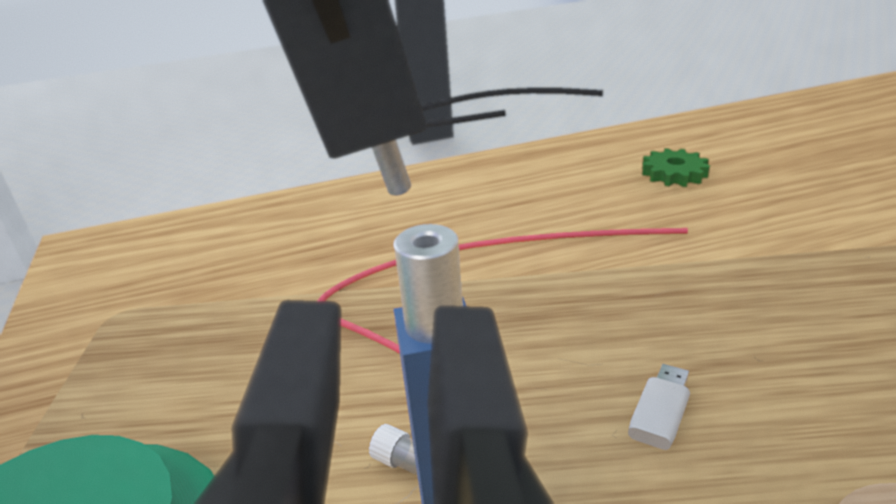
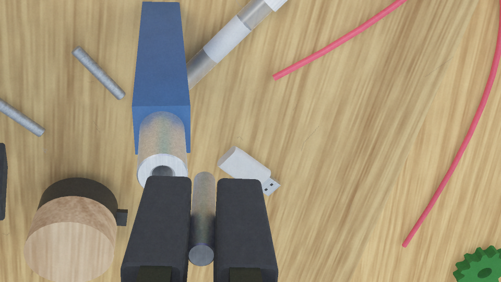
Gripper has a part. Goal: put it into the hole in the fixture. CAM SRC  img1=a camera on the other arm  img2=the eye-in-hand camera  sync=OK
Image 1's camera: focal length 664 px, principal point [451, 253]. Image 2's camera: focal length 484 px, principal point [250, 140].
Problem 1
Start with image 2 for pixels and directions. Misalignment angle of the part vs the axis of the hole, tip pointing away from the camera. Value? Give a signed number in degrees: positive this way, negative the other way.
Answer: 11
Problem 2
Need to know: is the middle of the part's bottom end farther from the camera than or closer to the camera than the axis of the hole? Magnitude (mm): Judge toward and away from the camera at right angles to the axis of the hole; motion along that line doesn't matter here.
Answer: closer, 3.2 mm
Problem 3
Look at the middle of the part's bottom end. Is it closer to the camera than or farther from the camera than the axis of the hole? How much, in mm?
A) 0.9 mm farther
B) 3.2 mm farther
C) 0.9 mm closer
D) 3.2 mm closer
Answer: D
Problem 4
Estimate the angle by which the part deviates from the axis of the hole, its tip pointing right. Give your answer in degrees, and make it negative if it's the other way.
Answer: 5
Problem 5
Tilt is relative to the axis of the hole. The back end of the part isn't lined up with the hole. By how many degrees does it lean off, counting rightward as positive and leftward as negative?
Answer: -5°
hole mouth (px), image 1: [425, 239]
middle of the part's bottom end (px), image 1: [400, 189]
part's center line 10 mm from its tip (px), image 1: [387, 154]
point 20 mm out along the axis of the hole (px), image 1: [417, 162]
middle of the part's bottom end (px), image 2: [204, 180]
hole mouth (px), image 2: [162, 175]
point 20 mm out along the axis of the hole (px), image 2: [162, 221]
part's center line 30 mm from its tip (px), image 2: [202, 239]
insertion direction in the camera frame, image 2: [-0.15, -0.54, 0.83]
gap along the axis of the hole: 8.1 mm
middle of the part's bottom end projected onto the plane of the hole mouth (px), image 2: [202, 163]
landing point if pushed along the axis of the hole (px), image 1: [403, 218]
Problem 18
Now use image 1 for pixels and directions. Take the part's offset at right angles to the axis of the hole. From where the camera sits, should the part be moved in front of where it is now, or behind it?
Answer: in front
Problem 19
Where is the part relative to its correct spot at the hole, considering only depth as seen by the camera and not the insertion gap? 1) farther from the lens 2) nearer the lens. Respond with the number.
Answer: 1
